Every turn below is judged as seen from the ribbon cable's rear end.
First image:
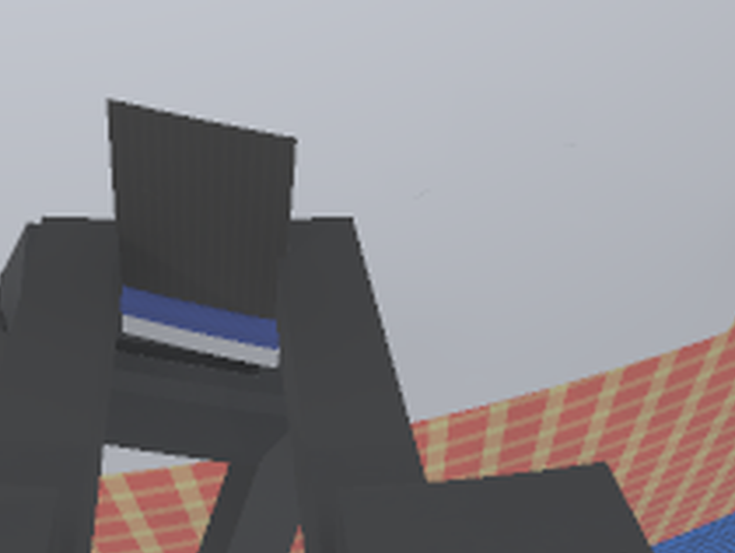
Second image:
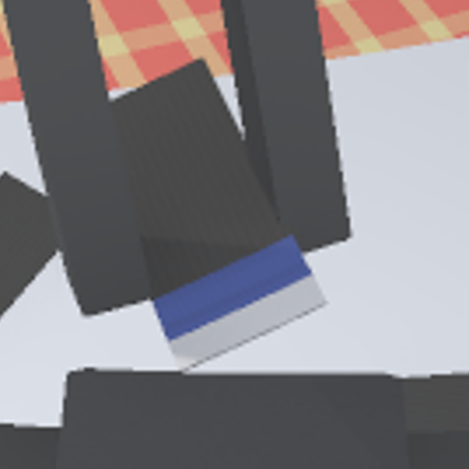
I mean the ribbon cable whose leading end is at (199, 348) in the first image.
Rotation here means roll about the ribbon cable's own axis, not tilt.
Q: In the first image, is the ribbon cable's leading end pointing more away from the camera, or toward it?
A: Away
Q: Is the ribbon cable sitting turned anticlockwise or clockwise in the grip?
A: Clockwise
